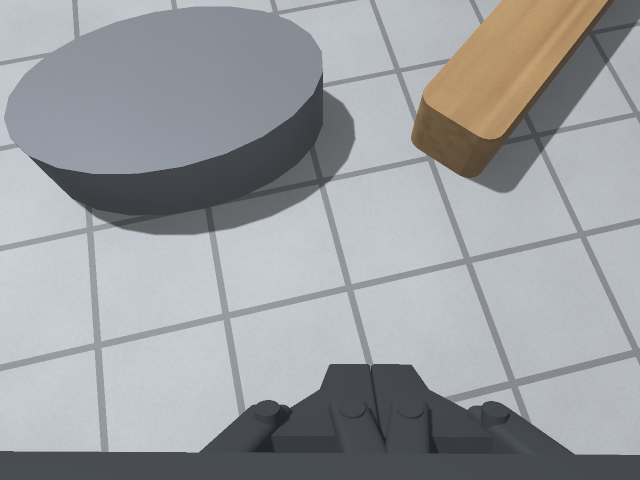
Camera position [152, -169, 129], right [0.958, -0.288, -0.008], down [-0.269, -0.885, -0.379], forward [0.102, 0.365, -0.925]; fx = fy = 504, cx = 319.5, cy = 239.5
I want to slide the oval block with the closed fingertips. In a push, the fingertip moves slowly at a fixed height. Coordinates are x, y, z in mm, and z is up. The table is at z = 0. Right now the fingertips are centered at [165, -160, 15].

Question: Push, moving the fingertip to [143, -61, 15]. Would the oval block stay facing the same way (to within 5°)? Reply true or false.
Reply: false

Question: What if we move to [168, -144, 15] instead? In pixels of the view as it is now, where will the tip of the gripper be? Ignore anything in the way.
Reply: [357, 311]

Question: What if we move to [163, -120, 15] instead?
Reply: [308, 226]

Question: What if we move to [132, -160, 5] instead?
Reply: [228, 432]
